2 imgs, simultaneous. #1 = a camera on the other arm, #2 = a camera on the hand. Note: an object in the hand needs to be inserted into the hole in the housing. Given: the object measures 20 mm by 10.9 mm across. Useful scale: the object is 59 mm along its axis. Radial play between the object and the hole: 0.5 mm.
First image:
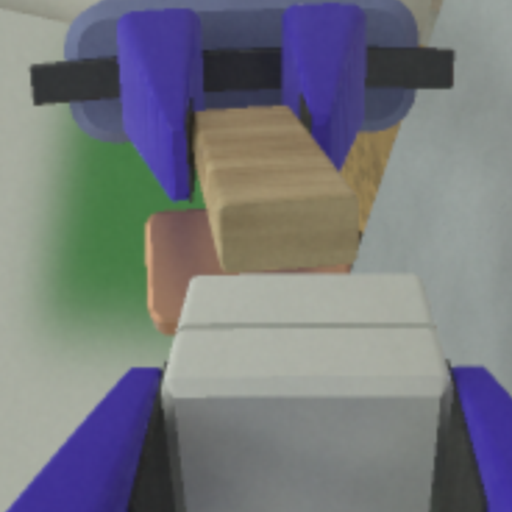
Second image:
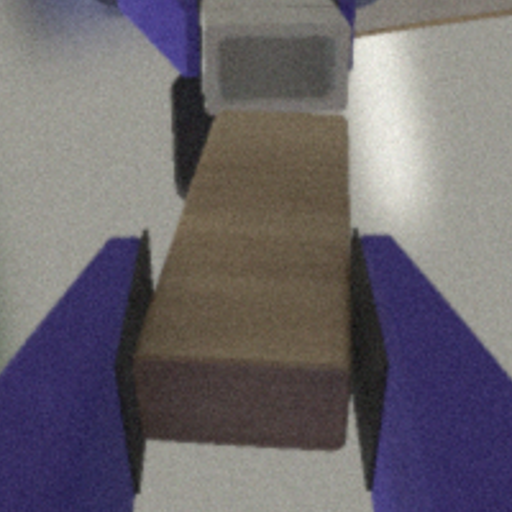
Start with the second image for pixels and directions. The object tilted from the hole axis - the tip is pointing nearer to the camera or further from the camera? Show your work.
Tip at [281, 144]
50 mm back along its center line: [249, 345]
If it were straight, that would be at [338, 345]
The difference has a component of 20.3 px nearer to the camera
At about 7.74 px/mm, that's 20.3 / 7.74 = 2.6 mm
Its rear end leans asin(2.6 / 50) = 3° that way, so its tip points further from the camera
Answer: further

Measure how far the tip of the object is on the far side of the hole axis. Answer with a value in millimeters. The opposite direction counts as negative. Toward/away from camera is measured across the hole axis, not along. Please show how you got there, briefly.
Tip at [281, 144], hole at [277, 69]
Gap along the axis ≈ 26.6 mm
Pushed straight in, it lands at [264, 86]
Its miss has a component of 12.3 px further from the camera
Scale that way ≈ 5.1 px/mm
Offset = 12.3 / 5.1 = 2.4 mm
Answer: 2.4

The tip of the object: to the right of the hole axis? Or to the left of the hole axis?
left

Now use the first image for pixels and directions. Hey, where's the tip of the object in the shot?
[290, 234]

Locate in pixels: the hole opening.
[306, 342]

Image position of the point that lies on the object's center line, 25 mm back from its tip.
[265, 182]

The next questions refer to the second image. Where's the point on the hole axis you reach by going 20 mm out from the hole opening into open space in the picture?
[291, 108]

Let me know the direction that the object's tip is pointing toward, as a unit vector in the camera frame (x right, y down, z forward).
[0.07, -0.61, 0.79]

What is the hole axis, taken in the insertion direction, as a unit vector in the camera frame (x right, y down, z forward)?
[-0.11, -0.61, 0.79]

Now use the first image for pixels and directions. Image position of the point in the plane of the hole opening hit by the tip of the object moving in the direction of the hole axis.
[286, 317]

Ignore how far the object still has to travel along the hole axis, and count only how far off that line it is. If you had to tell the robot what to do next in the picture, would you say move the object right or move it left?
I'd say move it right.

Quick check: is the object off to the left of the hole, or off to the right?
It's off to the left.
